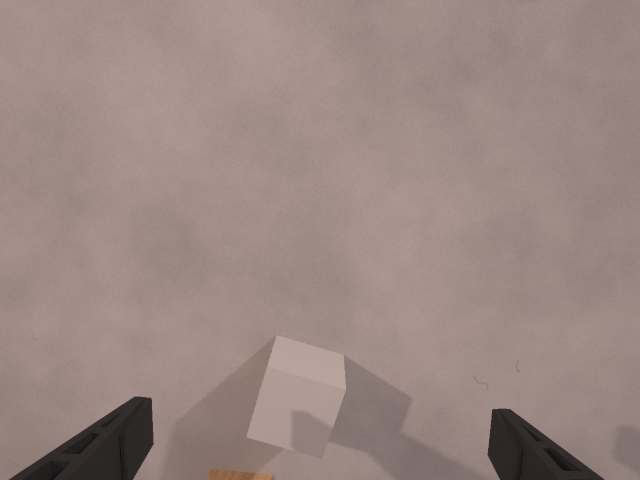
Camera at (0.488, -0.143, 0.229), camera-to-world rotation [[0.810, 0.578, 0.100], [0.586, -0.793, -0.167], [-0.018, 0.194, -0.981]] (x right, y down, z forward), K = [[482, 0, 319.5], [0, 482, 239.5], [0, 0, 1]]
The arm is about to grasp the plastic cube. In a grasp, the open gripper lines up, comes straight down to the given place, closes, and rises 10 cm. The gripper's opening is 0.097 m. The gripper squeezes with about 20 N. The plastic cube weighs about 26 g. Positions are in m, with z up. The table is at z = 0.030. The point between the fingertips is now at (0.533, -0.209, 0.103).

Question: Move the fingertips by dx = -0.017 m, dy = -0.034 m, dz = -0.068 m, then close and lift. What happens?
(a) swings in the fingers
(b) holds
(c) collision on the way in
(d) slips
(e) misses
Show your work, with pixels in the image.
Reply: Open fingertips: (135, 369) and (357, 376)
Their height above the table: 0.005 m
Way in: clear.
The fingers overlap it by 0.026 m from their tips.
Width at the pads: 0.030 m
Once gripped, the pads press on it head-on.
Weight: about 26 g
Center of mass: (298, 393), 0.003 m horizontally from the middle of where it's gripped
The pads can hold that.
Answer: b

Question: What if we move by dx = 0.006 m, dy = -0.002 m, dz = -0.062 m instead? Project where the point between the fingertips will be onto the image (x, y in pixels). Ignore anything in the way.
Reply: (332, 353)

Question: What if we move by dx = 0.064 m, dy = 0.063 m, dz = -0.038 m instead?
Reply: (570, 334)

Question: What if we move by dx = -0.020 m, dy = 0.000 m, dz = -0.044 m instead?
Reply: (278, 330)
